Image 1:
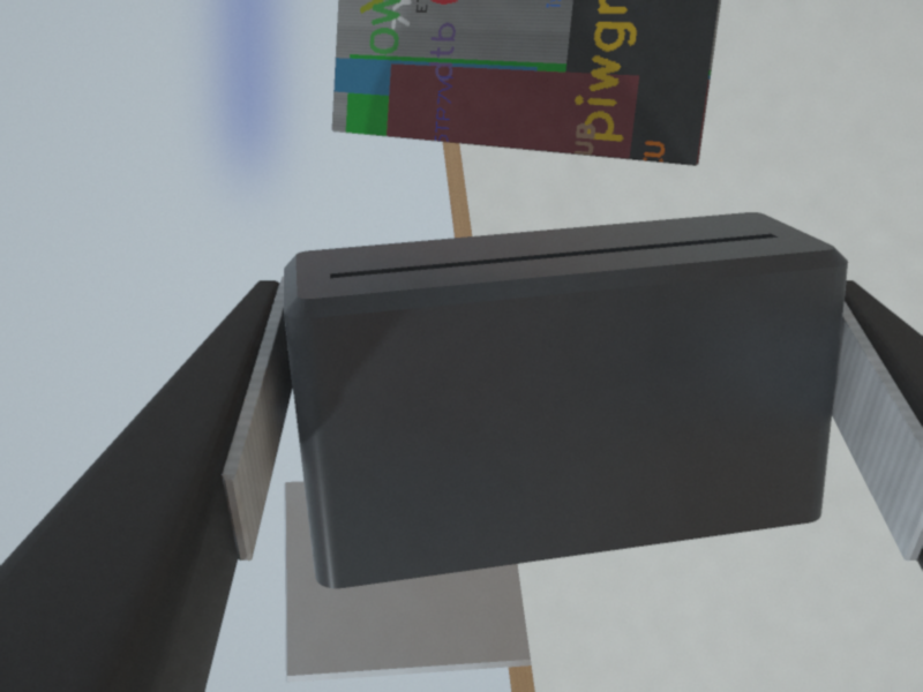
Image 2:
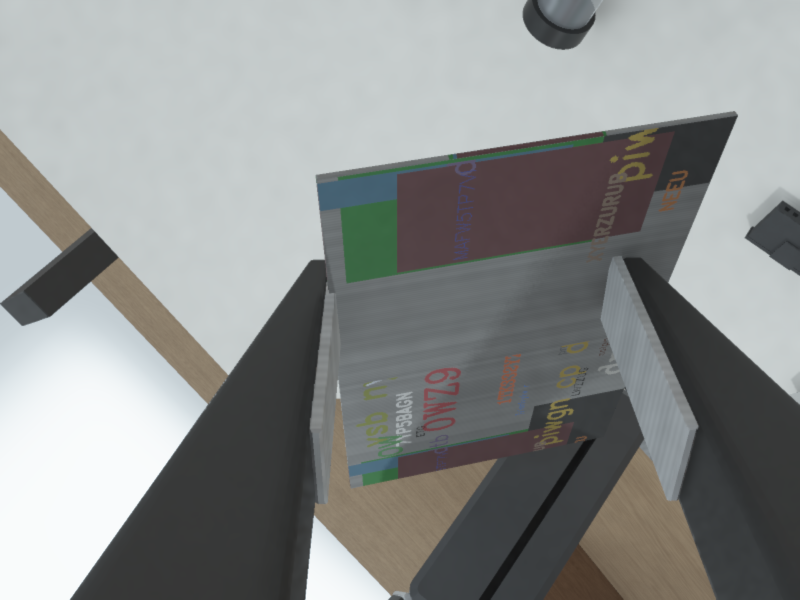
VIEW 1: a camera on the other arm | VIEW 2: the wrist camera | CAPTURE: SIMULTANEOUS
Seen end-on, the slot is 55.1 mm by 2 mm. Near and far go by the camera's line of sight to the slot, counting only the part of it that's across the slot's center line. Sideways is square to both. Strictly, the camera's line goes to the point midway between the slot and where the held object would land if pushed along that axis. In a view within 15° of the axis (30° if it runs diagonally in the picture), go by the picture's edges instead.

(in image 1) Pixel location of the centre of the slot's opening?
(560, 255)

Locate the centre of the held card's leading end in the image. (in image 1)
(496, 147)

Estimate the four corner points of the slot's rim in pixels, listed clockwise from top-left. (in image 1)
(333, 273), (768, 233), (775, 237), (333, 278)

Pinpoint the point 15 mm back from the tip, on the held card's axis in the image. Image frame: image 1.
(507, 27)

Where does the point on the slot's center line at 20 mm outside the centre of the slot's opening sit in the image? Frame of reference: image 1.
(559, 82)

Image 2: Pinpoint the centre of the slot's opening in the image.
(548, 503)

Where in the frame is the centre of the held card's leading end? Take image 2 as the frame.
(479, 460)

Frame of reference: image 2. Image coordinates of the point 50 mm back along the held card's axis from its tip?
(504, 317)

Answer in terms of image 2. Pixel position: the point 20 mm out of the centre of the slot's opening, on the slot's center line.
(565, 480)

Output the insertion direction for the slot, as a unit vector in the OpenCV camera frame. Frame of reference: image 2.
[0.00, 0.45, 0.89]

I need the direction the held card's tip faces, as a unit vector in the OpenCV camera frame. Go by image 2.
[0.00, 0.61, 0.79]

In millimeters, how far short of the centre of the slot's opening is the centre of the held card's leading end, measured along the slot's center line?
10.7 mm

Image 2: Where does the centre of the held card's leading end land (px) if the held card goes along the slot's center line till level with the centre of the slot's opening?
(474, 474)

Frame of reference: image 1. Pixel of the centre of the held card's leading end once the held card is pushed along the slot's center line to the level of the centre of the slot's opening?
(498, 227)

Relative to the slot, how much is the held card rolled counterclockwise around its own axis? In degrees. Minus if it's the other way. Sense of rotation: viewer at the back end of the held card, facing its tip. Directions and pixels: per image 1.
-41

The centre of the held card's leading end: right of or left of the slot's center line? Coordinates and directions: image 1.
left

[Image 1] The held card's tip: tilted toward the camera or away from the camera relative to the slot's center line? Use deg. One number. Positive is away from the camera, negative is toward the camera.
-8

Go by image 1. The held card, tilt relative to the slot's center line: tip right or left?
left

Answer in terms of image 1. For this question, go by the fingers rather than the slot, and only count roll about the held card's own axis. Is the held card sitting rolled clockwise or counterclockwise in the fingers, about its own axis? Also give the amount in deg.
counterclockwise, 12°

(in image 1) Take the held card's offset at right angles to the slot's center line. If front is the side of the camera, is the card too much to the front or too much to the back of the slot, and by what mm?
Too much to the back, 14.8 mm.
